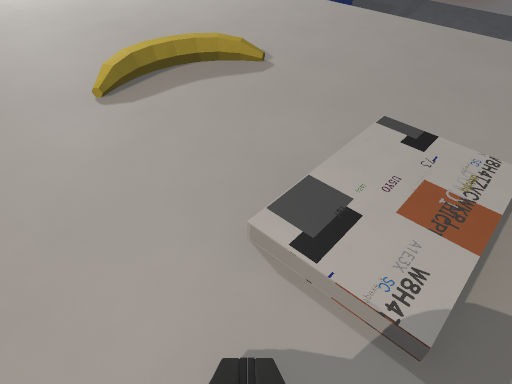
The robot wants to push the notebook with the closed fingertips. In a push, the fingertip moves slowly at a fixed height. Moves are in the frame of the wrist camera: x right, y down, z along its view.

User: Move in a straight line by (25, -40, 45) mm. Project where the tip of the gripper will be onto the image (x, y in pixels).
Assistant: (301, 236)

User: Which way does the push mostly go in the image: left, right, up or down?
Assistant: up

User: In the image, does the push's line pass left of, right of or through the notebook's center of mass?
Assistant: Left of it

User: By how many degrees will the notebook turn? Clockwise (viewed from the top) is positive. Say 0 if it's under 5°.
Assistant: 7
